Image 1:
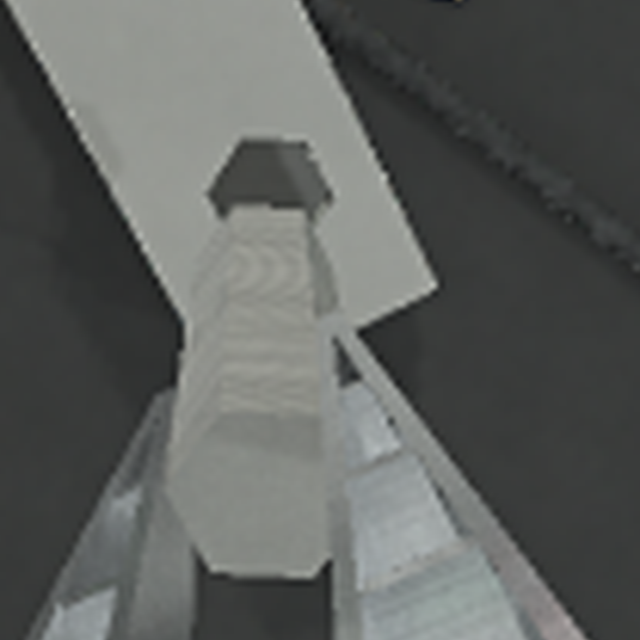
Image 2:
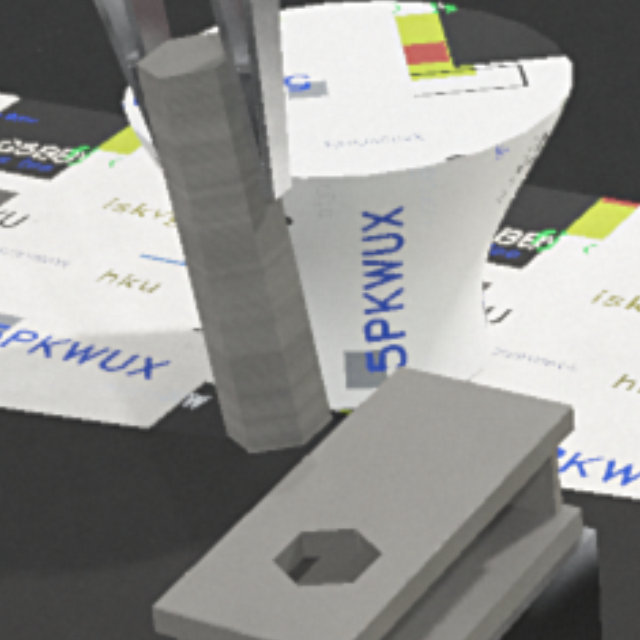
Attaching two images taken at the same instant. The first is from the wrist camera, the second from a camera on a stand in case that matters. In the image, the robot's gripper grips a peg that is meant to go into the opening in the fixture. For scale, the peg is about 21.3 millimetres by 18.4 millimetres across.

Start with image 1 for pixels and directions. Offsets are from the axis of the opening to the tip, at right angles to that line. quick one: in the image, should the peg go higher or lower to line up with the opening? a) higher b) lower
a

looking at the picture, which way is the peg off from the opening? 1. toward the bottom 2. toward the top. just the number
1

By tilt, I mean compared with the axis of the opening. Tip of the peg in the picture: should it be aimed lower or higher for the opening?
lower

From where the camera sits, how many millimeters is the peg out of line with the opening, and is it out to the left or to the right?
4.5 mm, to the left

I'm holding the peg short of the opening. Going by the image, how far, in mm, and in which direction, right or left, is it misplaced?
4.5 mm, left

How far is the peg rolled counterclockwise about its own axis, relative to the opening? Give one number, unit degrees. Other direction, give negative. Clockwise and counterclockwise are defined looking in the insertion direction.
0
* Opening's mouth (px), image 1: (270, 196)
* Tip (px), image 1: (264, 266)
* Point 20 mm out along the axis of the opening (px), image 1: (284, 220)
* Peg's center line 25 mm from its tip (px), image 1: (265, 318)
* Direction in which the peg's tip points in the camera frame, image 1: [0.00, -0.37, 0.93]
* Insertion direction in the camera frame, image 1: [-0.10, -0.32, 0.94]
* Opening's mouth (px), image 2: (327, 557)
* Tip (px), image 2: (279, 426)
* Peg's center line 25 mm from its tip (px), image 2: (253, 316)
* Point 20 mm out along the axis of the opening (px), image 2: (316, 475)
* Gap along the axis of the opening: 31.4 mm
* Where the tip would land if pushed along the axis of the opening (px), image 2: (296, 555)
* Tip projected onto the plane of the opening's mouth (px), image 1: (244, 222)
